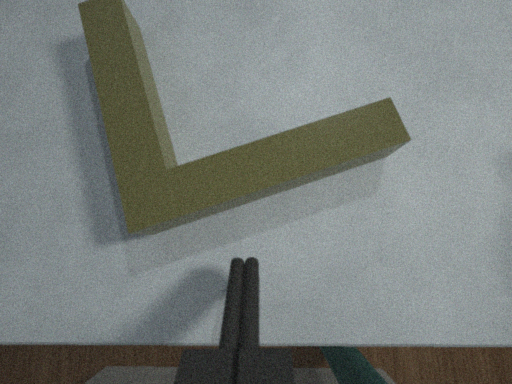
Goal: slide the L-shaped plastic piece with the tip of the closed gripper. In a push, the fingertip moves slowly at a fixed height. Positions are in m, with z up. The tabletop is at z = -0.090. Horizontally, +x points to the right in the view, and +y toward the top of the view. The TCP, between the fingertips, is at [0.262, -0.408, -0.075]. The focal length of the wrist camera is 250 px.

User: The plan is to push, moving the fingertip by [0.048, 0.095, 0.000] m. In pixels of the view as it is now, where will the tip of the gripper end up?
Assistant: [327, 102]

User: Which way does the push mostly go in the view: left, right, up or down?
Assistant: up

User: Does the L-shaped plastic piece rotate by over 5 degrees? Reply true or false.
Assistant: true

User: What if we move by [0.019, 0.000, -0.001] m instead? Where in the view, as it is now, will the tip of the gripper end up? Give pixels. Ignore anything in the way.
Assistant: [280, 268]

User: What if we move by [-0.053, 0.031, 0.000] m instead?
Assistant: [151, 210]

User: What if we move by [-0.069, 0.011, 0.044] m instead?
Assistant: [51, 247]
